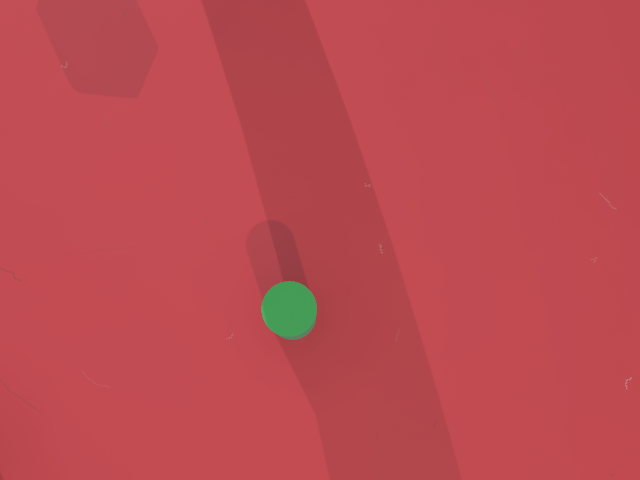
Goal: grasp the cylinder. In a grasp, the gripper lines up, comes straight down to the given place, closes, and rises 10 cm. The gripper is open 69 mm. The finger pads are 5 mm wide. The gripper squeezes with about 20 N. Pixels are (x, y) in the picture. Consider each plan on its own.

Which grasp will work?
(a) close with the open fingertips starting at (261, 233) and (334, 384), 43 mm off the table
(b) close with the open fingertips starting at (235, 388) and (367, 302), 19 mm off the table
(a)

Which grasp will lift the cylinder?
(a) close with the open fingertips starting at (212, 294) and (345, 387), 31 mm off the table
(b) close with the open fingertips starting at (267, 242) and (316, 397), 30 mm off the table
(b)

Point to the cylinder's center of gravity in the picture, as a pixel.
(291, 312)

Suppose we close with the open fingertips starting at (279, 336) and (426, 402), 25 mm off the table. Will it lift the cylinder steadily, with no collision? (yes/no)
no

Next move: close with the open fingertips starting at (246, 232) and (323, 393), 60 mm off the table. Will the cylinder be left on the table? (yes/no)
yes

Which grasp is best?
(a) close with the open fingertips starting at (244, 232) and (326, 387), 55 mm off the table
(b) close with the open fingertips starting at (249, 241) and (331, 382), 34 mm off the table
(b)

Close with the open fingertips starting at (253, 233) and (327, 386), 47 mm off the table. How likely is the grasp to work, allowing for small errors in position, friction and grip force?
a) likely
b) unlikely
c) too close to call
a
